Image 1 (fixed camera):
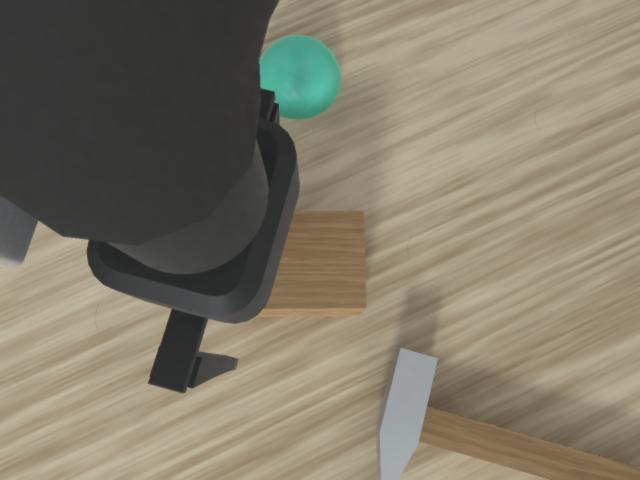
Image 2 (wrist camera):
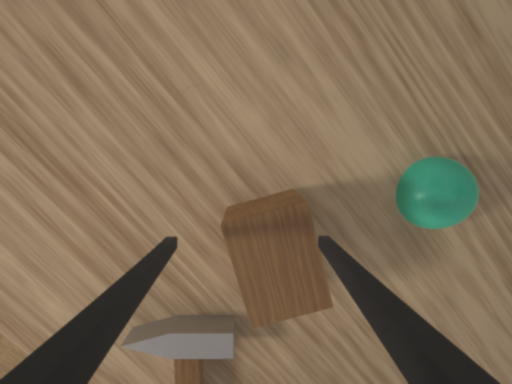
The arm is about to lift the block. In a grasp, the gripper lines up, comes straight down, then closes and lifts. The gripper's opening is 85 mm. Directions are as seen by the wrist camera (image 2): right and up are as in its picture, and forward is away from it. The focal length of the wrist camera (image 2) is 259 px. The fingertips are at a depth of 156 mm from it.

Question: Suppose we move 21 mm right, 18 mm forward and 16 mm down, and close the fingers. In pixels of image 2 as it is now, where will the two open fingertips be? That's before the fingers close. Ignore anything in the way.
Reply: (216, 260) and (342, 259)

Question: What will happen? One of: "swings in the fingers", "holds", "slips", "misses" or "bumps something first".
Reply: holds
